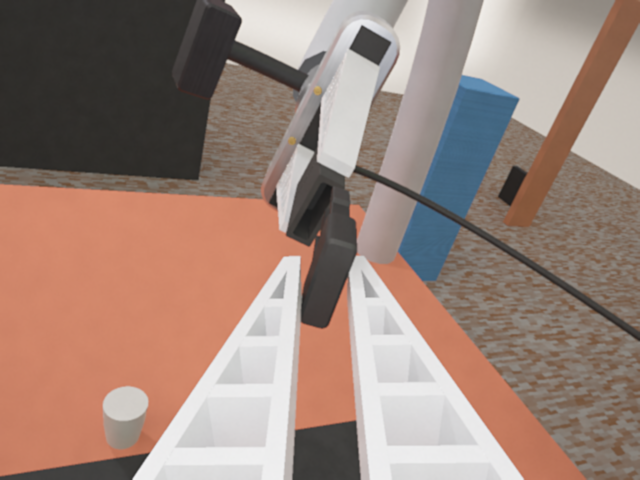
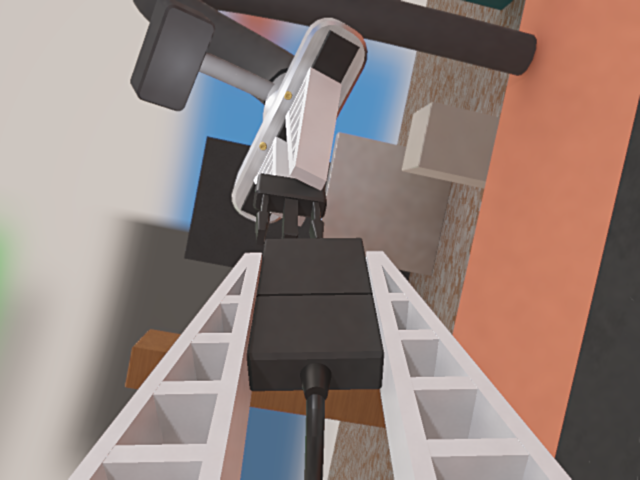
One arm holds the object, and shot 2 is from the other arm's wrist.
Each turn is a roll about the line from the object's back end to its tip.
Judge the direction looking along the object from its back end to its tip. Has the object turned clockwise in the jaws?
Yes
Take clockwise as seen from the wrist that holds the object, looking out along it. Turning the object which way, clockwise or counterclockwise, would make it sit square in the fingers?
Counterclockwise
